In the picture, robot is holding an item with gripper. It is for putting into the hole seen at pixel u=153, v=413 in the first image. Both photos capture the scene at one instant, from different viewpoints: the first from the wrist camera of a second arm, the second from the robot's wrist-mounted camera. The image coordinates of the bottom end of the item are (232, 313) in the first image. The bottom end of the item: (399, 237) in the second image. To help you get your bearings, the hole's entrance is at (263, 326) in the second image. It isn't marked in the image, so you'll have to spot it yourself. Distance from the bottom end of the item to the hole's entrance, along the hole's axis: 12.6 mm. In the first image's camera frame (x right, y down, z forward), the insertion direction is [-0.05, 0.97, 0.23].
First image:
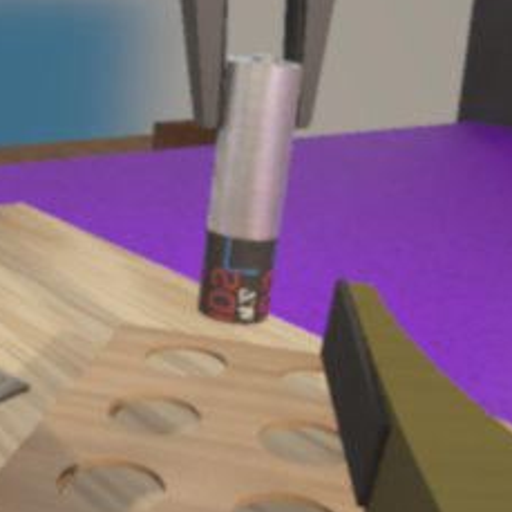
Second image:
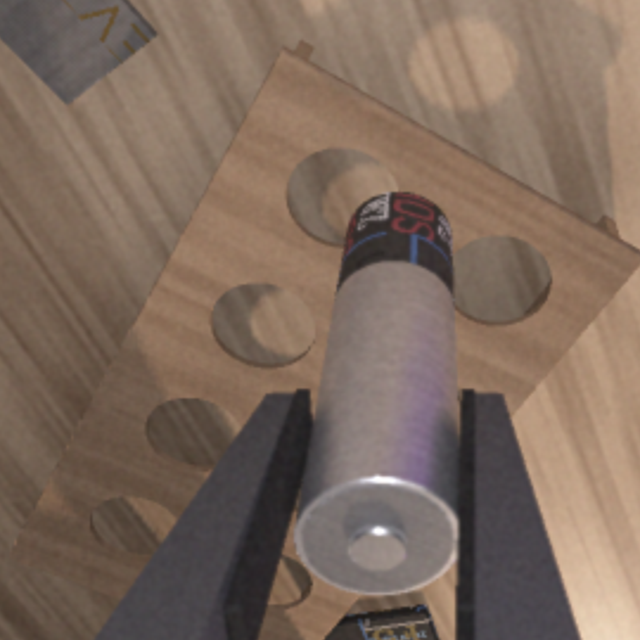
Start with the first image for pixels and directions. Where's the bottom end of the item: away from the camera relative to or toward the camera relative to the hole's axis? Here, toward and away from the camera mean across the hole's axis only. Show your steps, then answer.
The first image: leading end at (232, 313), hole at (153, 413)
The second image: leading end at (399, 237), hole at (263, 326)
Let g be the gap along the axis, d the offset away from the first image's camera, and s the offset to the right in the first image
s ≈ 16.8 mm
In the first image it looks 27.0 mm out along the axis: 0.9 g + 0.43 d - 0.02 s = 27.0
In the second image it looks -21.6 mm out along the axis: 0.62 g - 0.79 d = -21.6
Solving: g = 12.6 mm, d = 37.2 mm
Answer: away

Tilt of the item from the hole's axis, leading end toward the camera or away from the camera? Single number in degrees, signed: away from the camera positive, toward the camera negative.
0

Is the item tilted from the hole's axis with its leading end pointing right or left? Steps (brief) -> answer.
Leading end at (232, 313)
50 mm back along its center line: (257, 122)
If it were straight, that would be at (249, 121)
The difference has a component of 8.1 px right
At about 4.09 px/mm, that's 8.1 / 4.09 = 2.0 mm
Its tail end leans asin(2.0 / 50) = 2° that way, so its leading end points left
Answer: left
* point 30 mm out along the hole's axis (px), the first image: (163, 287)
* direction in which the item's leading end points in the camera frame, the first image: [-0.09, 0.97, 0.23]
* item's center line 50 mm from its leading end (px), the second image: (385, 443)
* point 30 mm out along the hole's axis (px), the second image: (225, 430)
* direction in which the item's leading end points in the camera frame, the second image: [-0.04, -0.48, 0.87]
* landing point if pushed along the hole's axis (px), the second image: (404, 203)
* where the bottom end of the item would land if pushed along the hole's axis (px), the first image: (227, 358)
